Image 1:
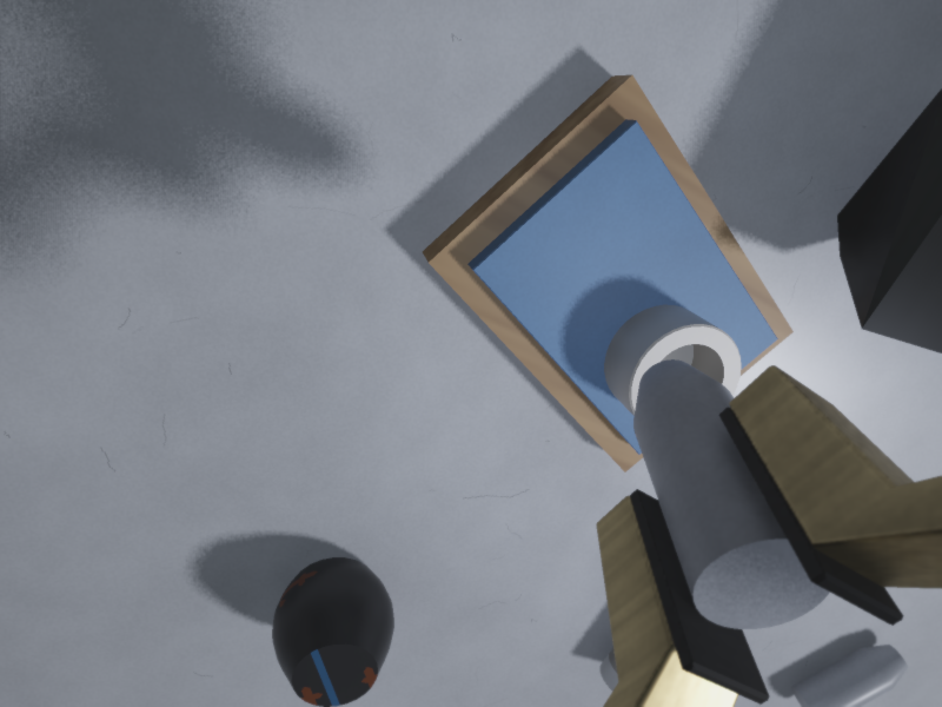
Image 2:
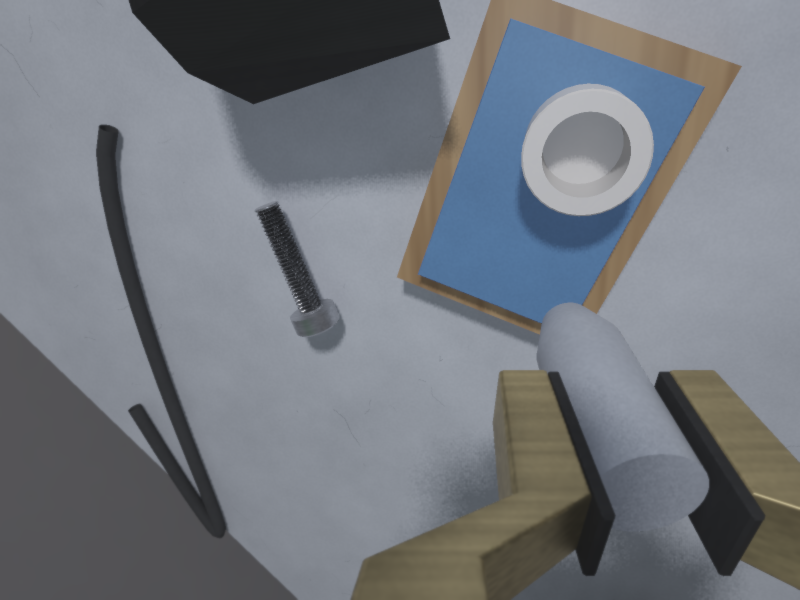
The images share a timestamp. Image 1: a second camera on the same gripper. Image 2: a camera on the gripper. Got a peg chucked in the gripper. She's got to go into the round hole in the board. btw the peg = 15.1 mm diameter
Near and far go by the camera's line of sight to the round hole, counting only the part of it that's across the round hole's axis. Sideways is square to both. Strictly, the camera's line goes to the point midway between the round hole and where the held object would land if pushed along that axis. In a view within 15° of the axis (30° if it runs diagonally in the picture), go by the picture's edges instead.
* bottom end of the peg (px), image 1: (667, 383)
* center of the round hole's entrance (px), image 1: (686, 382)
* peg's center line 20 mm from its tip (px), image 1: (707, 468)
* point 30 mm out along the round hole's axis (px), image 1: (777, 455)
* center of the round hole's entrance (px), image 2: (585, 156)
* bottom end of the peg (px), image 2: (566, 323)
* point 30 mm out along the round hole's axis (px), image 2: (596, 192)
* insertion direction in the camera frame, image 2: [0.25, -0.43, 0.87]
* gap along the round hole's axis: 27.4 mm
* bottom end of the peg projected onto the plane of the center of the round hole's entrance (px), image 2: (562, 268)
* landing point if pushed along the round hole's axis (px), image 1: (600, 325)
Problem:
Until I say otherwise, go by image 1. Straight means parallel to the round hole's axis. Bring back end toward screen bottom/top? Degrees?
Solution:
Toward screen top, 15°
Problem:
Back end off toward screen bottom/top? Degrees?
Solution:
Toward screen bottom, 15°
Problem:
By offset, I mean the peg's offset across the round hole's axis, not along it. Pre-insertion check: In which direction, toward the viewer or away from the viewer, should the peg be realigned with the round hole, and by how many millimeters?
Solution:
Away from the viewer, 25.9 mm
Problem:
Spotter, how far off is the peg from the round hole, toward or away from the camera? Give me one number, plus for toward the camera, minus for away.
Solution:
+25.9 mm
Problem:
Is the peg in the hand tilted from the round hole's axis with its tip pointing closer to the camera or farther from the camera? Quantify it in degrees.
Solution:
4° farther
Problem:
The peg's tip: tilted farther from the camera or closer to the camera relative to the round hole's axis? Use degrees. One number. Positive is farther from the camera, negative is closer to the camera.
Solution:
4
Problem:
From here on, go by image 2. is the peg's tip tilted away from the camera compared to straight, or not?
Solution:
no
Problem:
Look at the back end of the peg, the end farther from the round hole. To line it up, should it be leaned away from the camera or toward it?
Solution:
Toward it
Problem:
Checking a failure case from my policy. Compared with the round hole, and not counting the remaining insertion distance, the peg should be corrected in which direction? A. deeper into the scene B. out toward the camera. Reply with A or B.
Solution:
B
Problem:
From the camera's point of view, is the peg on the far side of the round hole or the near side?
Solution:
The far side
